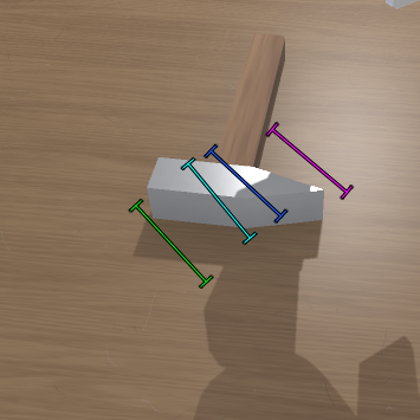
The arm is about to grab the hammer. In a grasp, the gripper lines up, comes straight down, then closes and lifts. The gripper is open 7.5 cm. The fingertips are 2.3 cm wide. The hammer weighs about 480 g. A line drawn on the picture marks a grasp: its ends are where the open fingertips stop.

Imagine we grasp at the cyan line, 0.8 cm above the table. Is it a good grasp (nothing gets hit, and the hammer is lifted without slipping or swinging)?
Yes
